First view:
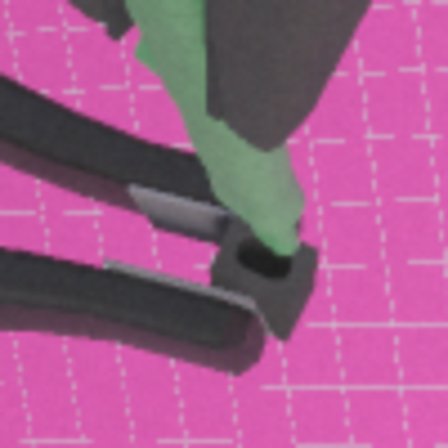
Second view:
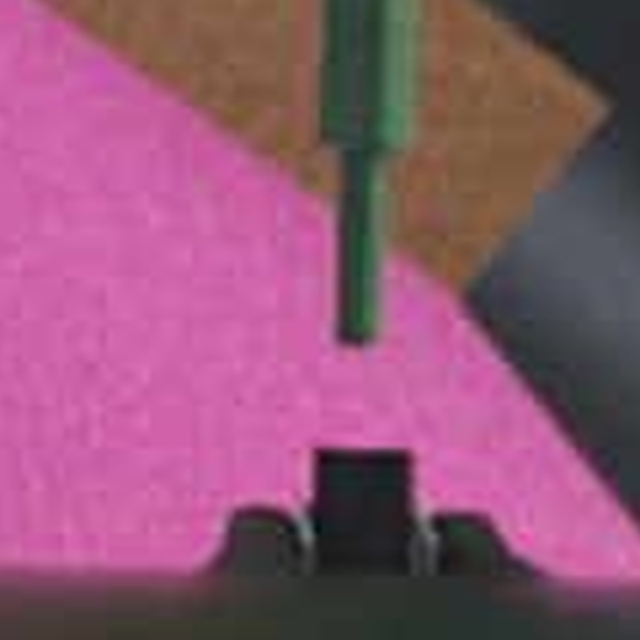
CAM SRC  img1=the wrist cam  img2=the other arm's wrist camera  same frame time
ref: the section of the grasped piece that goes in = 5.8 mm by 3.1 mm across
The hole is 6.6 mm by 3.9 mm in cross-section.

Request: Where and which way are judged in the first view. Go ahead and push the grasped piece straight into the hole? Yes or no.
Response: No. Tilt the grasped piece's back end 7° to the right and 3° toward the bottom of the picture, pivoting on its tip. Roll it 14° anticlockwise, as seen from its back end. Shift the grasped piece 1.3 mm to the left and 0.8 mm toward the bottom of the picture. Then slide it straight in.
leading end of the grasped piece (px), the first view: (276, 235)
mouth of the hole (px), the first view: (264, 258)
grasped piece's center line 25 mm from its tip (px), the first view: (247, 164)
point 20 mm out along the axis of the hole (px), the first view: (265, 217)
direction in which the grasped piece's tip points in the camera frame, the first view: [0.12, 0.21, 0.97]
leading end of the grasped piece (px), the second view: (357, 347)
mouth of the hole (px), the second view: (366, 450)
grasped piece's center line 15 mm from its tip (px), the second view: (363, 161)
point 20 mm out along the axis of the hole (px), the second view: (378, 206)
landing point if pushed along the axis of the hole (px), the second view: (352, 450)
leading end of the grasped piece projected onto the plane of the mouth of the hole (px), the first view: (275, 252)
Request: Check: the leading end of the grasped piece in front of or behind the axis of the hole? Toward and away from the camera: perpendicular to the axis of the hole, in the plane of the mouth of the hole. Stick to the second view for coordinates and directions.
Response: behind
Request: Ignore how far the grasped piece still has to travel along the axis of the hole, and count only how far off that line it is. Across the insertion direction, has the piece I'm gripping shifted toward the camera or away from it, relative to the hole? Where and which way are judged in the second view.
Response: It has shifted away from the camera.
